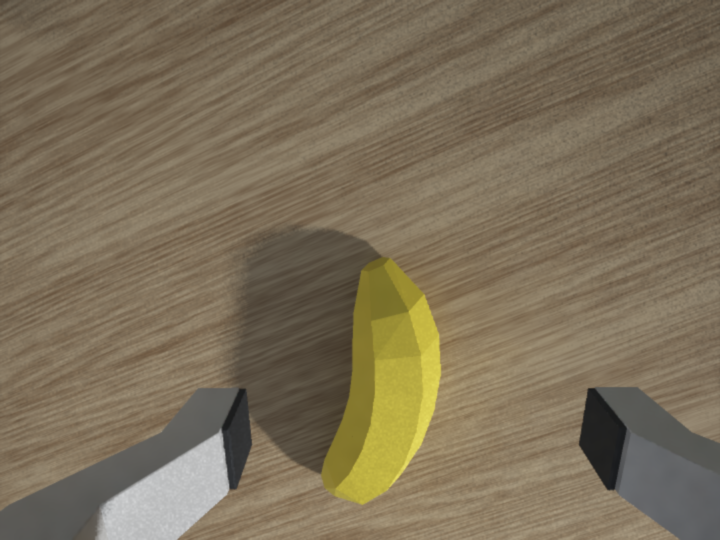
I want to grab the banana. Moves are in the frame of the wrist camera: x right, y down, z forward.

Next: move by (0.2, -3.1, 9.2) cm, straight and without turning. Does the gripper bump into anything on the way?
Yes.

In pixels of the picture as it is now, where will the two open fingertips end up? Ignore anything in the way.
(304, 275) and (482, 273)

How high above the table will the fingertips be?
-0.6 cm
